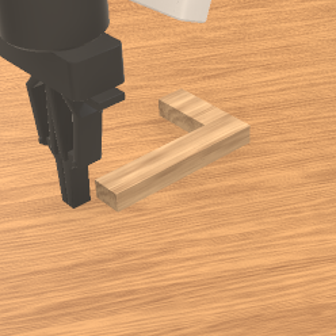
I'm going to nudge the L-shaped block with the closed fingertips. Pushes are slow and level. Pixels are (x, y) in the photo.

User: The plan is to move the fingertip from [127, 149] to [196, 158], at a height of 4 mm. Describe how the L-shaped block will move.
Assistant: It slides, and turns counterclockwise by about 20° (seen from above).
